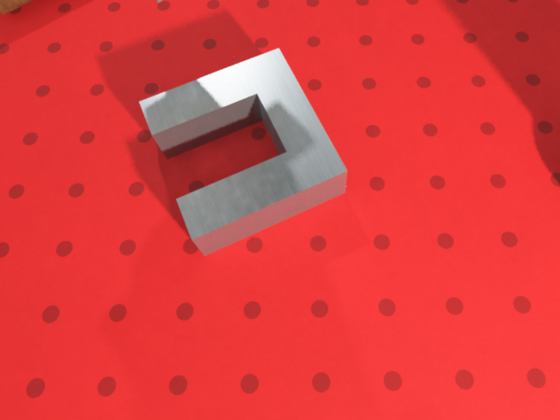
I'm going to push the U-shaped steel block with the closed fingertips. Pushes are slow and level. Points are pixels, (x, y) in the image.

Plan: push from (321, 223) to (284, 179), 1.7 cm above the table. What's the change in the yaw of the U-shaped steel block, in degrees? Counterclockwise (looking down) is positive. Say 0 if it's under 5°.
0
